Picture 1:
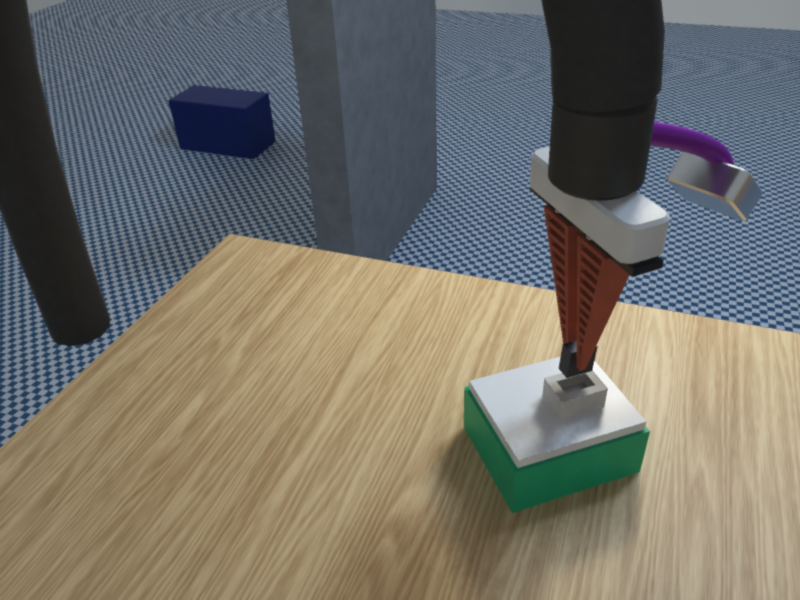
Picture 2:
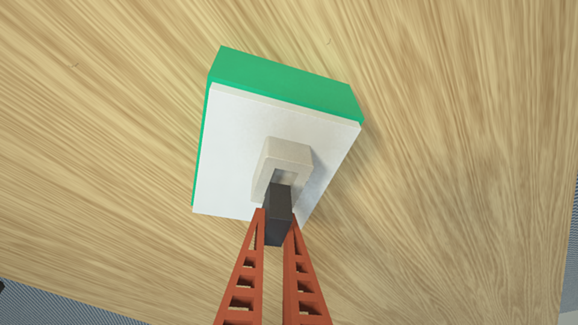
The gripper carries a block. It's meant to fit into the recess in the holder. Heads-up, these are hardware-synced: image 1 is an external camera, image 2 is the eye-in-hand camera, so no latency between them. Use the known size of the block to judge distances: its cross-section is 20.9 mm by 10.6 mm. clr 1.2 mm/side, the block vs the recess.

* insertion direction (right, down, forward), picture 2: [-0.04, -0.67, 0.74]
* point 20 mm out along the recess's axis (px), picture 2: (281, 214)
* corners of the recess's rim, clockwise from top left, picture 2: (274, 168), (298, 173), (285, 200), (263, 196)
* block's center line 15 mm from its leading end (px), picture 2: (275, 220)
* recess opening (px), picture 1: (575, 383)
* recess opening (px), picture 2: (280, 185)
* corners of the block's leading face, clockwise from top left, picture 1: (558, 368), (584, 361), (592, 371), (566, 378)

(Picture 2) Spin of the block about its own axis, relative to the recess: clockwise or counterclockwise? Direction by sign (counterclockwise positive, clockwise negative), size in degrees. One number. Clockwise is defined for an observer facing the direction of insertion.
2
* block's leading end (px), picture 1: (575, 370)

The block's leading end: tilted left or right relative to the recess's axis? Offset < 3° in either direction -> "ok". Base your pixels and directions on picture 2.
ok
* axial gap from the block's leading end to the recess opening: 9.7 mm
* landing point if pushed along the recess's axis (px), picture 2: (275, 184)
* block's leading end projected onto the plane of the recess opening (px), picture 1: (573, 380)
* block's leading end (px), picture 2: (275, 197)
